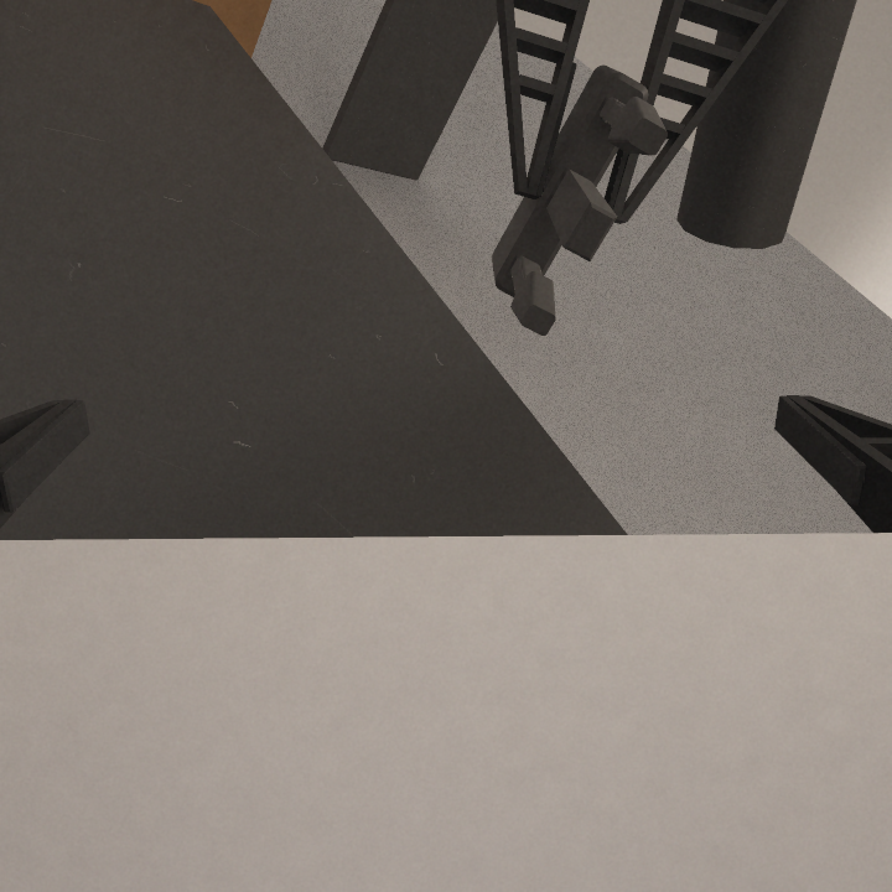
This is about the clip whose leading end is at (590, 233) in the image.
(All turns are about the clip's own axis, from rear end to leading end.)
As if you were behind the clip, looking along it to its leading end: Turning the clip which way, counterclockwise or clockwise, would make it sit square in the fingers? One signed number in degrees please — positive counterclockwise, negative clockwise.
-11.9
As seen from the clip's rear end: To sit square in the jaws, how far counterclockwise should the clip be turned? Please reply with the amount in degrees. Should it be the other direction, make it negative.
-11.9
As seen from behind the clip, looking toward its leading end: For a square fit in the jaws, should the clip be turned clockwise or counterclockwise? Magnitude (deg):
Clockwise, 11.9°
